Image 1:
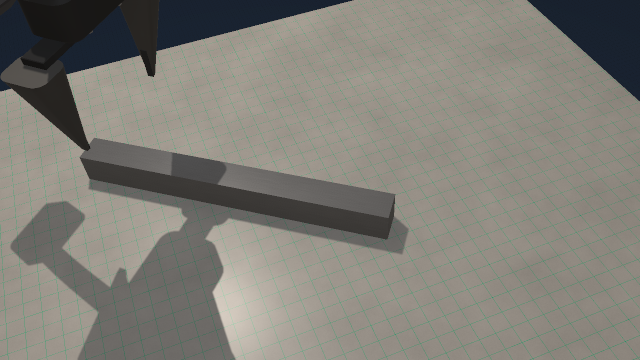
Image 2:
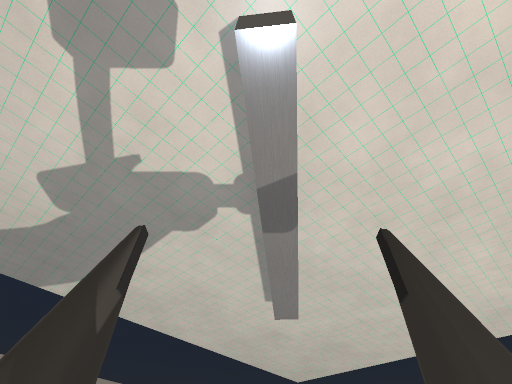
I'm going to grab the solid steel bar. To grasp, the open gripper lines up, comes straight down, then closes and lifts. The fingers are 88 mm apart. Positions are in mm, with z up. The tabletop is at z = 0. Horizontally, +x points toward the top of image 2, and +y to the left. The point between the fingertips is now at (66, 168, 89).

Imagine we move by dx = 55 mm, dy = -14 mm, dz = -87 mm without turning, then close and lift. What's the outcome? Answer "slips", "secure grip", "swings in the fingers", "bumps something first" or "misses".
swings in the fingers
